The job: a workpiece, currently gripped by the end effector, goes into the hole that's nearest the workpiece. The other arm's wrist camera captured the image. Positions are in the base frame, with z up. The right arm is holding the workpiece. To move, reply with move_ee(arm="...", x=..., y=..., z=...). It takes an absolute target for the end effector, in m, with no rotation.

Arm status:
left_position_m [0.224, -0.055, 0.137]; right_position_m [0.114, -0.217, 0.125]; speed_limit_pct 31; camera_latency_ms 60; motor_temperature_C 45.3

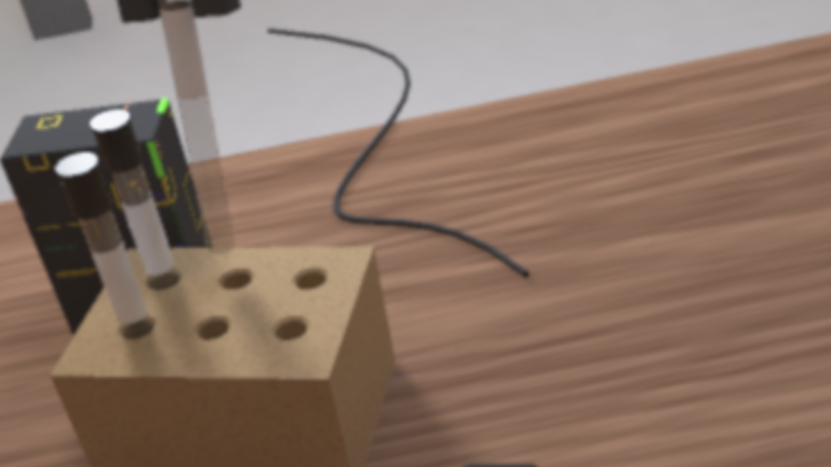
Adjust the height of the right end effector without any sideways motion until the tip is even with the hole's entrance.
move_ee(arm="right", x=0.114, y=-0.217, z=0.115)
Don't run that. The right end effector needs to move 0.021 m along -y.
move_ee(arm="right", x=0.114, y=-0.238, z=0.125)
